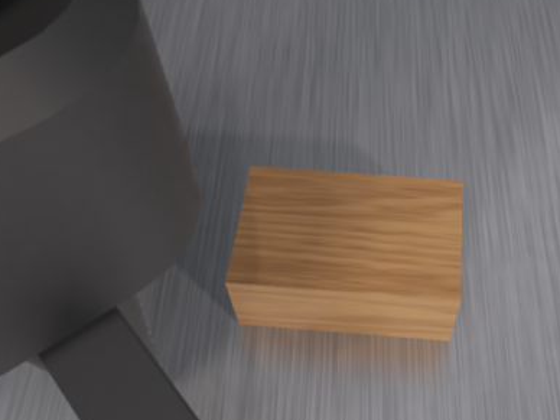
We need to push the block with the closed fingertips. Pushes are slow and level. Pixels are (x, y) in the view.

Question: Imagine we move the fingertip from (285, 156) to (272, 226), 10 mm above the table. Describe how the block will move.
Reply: It slides, and turns counterclockwise by about 25° (seen from above).
